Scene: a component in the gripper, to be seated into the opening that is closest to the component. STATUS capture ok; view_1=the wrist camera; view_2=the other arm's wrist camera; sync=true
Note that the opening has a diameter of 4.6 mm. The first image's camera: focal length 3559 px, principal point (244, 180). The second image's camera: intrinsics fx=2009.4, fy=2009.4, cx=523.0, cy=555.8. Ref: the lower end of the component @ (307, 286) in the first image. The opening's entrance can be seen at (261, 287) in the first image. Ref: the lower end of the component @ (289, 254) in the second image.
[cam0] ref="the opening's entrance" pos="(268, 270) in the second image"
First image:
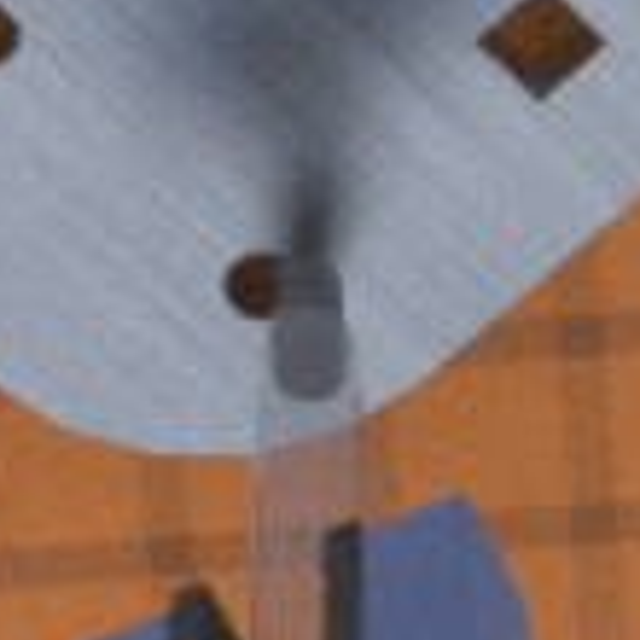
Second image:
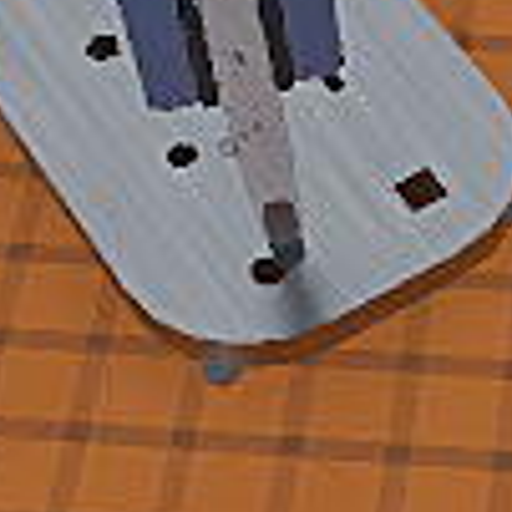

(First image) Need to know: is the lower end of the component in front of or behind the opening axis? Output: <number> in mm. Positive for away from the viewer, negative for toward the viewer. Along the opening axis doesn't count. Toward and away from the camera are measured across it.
-1.4
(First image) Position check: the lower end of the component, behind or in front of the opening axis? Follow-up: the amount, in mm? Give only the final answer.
1.4 mm in front
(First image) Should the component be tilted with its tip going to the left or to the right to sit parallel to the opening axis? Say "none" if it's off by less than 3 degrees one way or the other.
none
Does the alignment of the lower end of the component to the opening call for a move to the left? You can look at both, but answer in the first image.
yes
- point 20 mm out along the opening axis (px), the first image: (253, 450)
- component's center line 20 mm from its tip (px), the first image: (311, 477)
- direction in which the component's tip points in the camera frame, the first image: [0.00, -0.50, 0.87]
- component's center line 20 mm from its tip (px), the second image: (266, 163)
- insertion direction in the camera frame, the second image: [0.03, 0.48, 0.88]
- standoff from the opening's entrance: 2.4 mm
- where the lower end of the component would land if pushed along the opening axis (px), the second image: (291, 265)
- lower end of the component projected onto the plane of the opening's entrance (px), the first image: (307, 268)
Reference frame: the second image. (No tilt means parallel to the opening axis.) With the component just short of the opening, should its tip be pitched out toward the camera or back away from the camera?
Out toward the camera
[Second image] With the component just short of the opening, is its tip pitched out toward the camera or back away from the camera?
Back away from the camera
